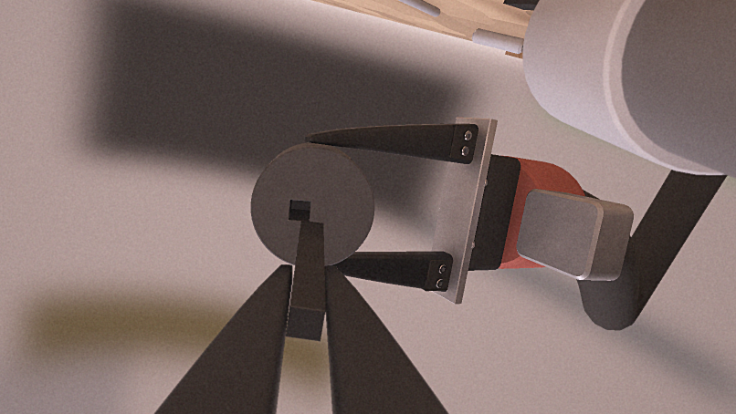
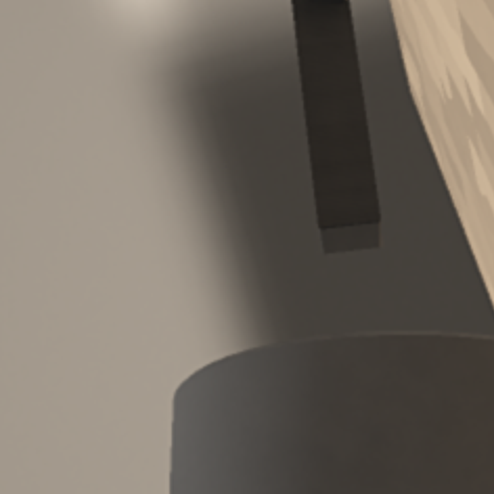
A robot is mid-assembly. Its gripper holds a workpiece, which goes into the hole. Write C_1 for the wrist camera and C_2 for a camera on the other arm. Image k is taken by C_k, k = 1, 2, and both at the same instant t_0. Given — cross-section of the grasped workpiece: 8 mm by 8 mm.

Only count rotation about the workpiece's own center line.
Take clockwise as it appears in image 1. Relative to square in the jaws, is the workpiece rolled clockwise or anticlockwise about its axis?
Clockwise
